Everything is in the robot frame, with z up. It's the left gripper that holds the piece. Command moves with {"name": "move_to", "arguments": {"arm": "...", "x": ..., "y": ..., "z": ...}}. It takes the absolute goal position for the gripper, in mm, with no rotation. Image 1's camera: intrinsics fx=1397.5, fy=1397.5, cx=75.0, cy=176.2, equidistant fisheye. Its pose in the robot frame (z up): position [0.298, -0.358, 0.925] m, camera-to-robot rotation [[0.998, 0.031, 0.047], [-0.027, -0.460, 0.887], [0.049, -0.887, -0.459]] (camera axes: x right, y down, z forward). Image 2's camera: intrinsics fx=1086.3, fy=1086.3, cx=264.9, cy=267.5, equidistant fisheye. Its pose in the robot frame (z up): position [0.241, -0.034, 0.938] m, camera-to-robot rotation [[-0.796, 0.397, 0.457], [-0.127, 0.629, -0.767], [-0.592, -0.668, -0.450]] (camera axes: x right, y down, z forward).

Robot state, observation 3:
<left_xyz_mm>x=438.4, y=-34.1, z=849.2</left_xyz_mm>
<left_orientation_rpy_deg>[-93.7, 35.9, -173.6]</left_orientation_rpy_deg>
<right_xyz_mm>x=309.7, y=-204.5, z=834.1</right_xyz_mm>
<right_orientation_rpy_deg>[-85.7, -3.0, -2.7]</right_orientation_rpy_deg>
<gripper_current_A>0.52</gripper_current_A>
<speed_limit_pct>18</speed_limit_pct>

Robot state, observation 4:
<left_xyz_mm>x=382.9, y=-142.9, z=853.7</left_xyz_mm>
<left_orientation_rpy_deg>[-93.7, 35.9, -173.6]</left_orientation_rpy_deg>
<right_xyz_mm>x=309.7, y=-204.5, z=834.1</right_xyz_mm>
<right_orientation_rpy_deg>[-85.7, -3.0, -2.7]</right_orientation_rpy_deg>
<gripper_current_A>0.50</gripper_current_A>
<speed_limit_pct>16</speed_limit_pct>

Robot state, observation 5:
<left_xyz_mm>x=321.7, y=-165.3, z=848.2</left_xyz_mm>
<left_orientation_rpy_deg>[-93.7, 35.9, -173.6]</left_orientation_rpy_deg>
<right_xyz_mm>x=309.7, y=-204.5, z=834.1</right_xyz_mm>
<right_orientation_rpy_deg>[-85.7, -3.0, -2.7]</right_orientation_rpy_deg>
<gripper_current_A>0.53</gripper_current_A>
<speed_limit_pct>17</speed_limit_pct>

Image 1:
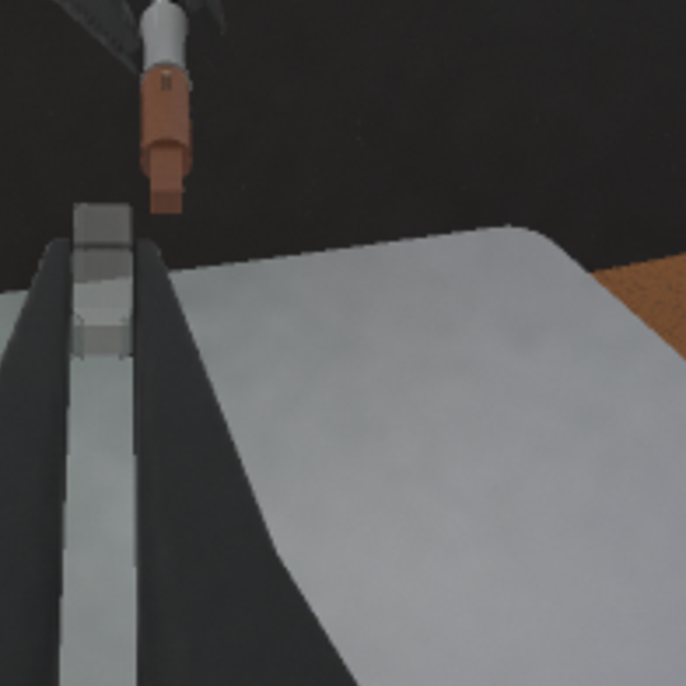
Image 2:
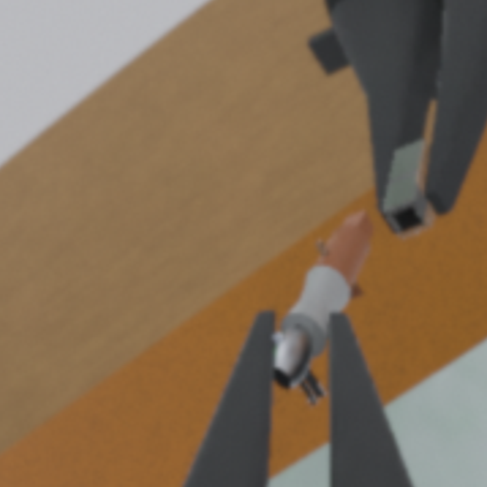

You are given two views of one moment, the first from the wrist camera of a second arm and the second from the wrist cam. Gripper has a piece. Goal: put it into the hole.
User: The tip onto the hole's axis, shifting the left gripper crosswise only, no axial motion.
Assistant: {"name": "move_to", "arguments": {"arm": "left", "x": 313.7, "y": -164.7, "z": 844.4}}

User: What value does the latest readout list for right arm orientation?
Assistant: [-85.7, -3.0, -2.7]

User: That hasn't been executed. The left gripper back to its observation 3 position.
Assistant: {"name": "move_to", "arguments": {"arm": "left", "x": 438.4, "y": -34.1, "z": 849.2}}
